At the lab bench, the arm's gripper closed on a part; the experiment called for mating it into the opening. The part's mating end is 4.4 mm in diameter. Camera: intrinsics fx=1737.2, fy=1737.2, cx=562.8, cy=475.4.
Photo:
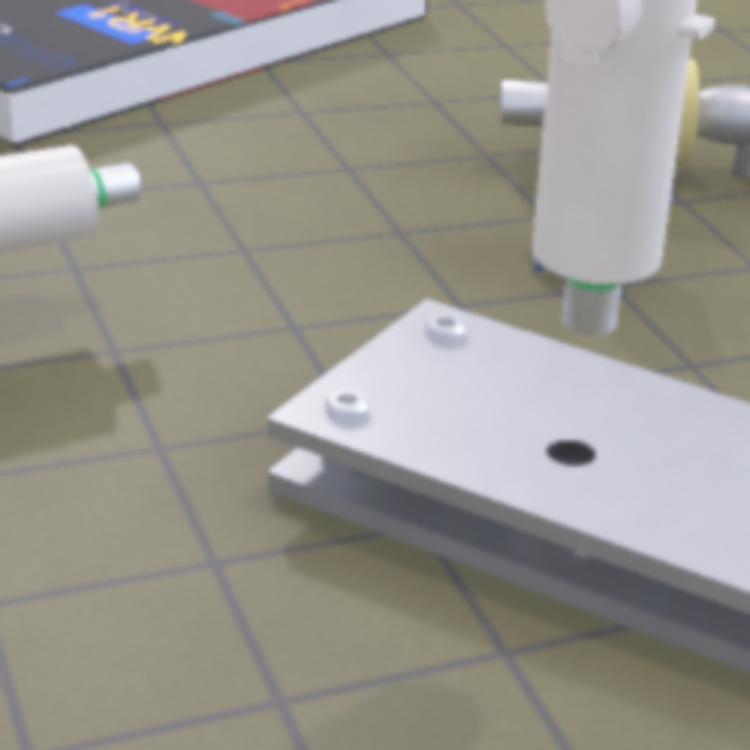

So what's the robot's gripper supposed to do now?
Shift the part 17.8 mm away from the camera. Then guide it straight in.
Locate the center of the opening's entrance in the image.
(571, 452)
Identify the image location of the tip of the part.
(588, 323)
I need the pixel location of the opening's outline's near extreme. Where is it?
(569, 466)
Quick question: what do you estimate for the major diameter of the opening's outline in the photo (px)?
51
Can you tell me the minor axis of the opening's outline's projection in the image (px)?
27
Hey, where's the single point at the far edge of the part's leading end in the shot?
(590, 311)
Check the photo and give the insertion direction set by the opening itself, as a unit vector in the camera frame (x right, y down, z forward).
[-0.09, 0.83, 0.55]
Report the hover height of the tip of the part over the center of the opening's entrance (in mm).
23.8
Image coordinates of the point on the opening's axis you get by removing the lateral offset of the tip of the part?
(596, 230)
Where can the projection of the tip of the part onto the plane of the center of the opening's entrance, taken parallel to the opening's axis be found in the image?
(562, 559)
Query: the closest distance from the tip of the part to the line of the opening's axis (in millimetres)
17.8
